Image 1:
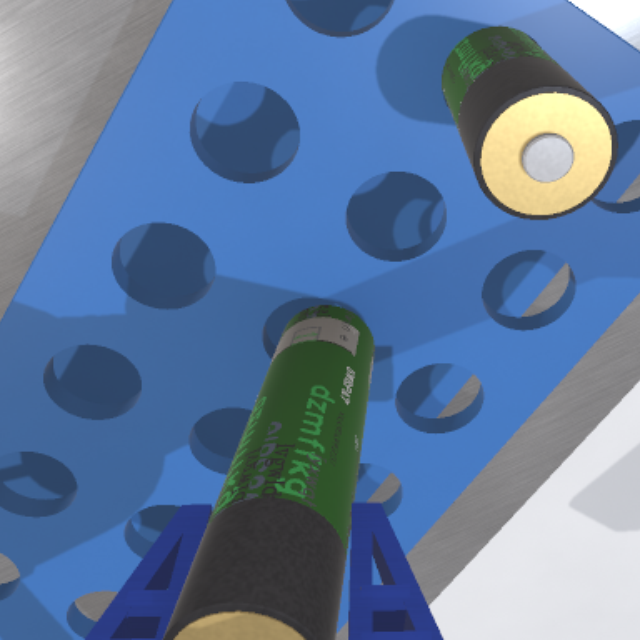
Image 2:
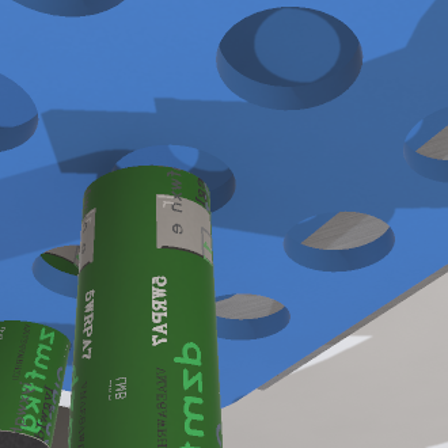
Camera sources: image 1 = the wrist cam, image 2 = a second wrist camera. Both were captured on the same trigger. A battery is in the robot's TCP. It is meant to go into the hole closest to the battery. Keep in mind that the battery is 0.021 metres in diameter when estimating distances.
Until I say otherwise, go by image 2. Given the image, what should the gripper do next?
Tilt the battery's rear end 6 deg left and 5 deg toward the camera, pivoting on its tip. Shift the battery 4.1 mm right. Then guide it straight in.
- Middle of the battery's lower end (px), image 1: [328, 346]
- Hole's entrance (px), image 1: [310, 337]
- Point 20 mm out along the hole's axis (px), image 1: [302, 402]
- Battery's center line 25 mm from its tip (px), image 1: [308, 421]
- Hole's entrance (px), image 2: [173, 183]
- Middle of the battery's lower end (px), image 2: [147, 196]
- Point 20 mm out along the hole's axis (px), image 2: [162, 290]
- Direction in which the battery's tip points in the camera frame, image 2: [-0.12, -0.78, 0.62]
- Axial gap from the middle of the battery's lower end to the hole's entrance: 2.8 mm
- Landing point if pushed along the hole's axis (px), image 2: [149, 182]
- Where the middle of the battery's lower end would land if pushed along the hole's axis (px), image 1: [328, 338]
